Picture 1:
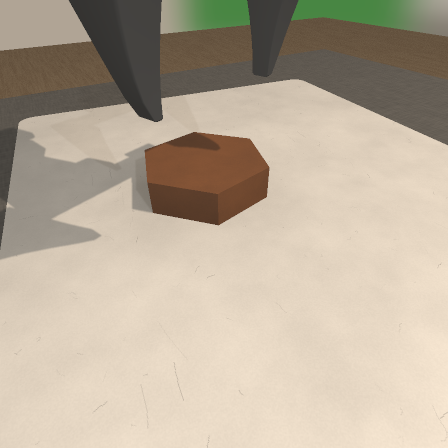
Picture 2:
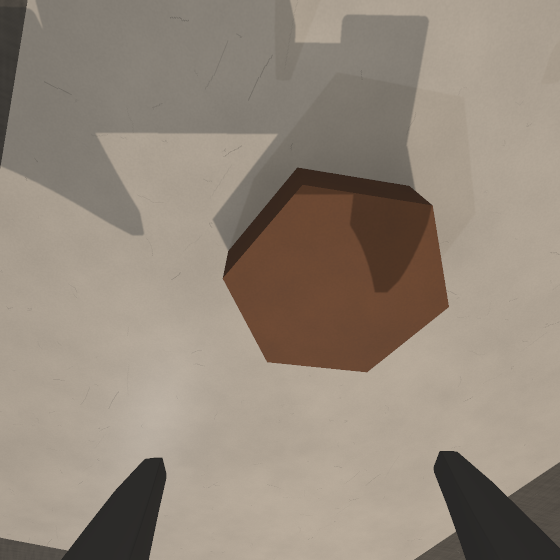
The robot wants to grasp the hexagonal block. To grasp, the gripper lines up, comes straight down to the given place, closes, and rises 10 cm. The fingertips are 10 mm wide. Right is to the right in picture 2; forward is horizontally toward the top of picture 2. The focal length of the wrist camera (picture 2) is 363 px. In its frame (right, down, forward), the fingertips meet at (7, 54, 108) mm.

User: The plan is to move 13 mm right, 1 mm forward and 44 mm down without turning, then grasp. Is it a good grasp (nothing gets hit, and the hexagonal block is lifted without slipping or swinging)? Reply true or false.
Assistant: false

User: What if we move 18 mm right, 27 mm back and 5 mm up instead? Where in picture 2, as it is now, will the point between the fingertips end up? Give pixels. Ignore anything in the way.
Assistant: (355, 526)

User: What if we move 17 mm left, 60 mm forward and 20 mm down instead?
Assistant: (236, 251)

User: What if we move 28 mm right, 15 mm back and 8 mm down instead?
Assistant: (380, 465)

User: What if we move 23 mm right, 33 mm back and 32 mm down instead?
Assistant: (347, 437)

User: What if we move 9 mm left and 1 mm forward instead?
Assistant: (270, 462)

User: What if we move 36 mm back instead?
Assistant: (298, 525)

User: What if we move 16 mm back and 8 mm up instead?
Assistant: (302, 519)

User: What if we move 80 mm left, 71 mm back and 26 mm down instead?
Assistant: (115, 508)
